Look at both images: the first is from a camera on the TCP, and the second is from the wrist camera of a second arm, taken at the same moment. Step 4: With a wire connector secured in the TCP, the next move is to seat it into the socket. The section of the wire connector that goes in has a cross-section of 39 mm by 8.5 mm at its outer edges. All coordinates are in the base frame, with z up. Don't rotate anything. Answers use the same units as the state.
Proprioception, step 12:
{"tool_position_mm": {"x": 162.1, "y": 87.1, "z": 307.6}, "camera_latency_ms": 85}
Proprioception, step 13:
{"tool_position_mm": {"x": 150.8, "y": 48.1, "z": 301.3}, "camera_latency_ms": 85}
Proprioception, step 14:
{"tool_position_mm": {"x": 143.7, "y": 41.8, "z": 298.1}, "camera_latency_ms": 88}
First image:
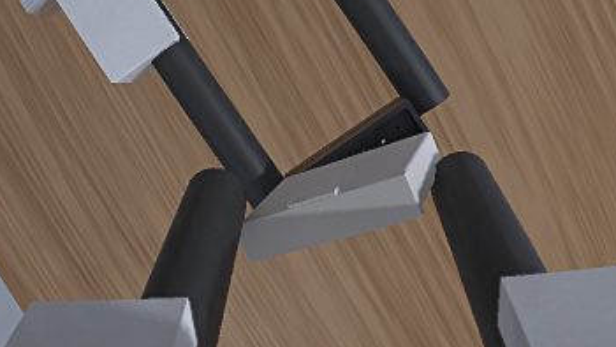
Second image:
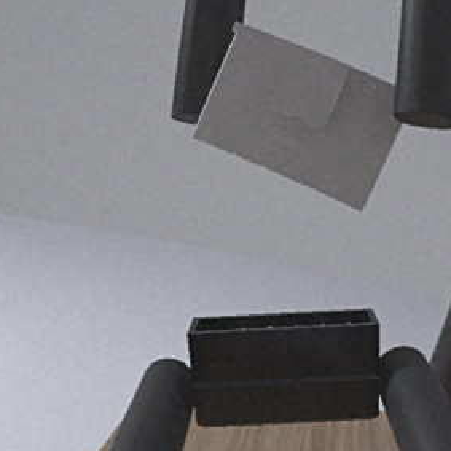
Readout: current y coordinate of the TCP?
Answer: 41.8

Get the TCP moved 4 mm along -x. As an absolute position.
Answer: {"x": 139.7, "y": 41.8, "z": 298.1}
